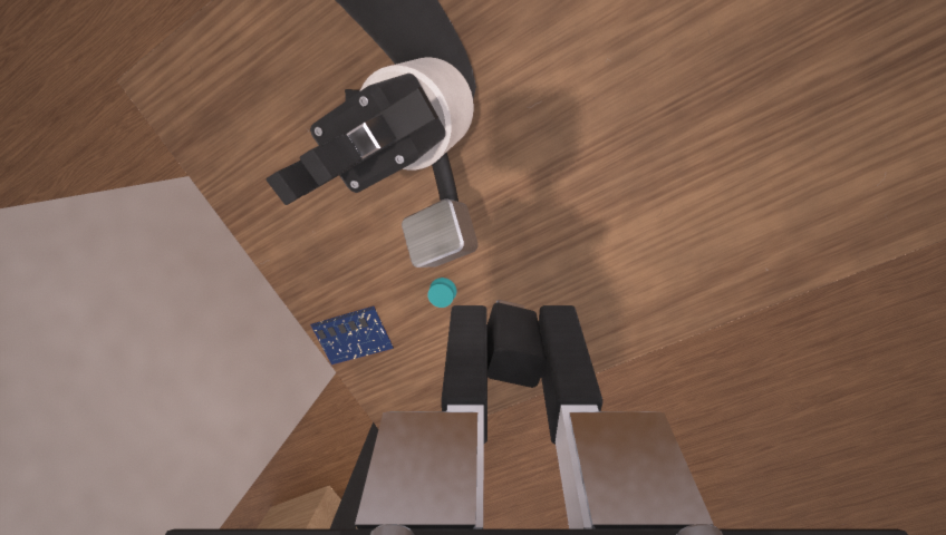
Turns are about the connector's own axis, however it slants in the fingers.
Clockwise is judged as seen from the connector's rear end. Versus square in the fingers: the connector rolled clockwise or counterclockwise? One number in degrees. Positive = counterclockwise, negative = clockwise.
-14.6
